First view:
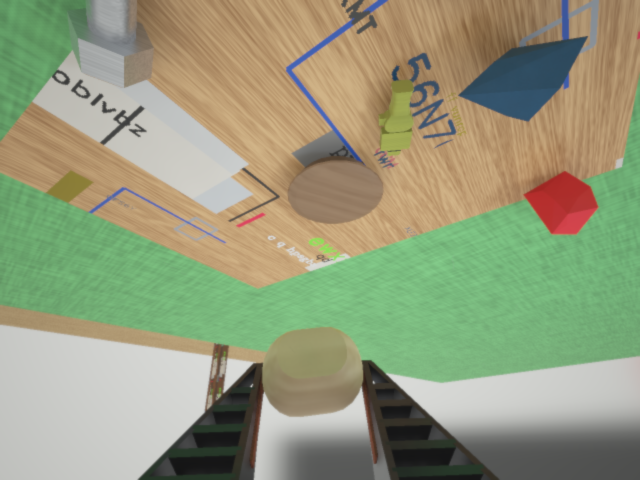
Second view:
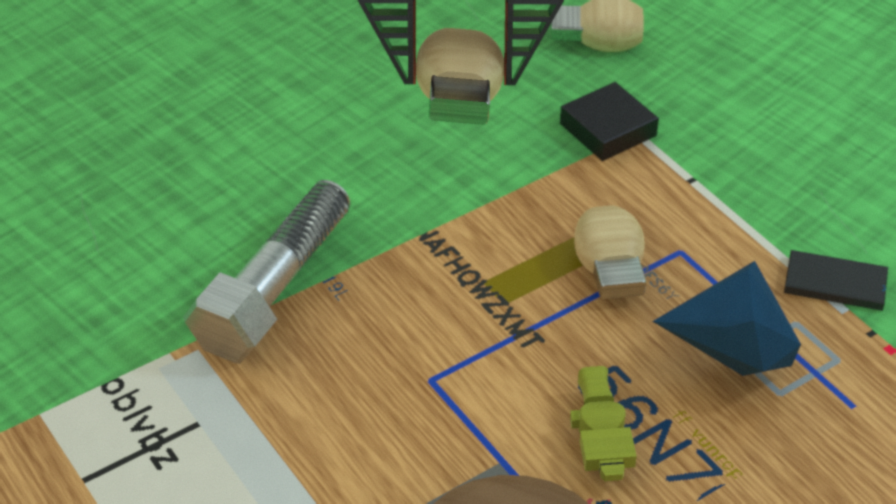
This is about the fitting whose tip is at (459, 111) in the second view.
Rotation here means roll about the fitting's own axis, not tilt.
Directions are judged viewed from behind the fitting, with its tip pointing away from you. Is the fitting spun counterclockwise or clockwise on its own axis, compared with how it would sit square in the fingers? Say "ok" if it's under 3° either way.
Counterclockwise
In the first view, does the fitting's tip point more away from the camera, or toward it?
Away
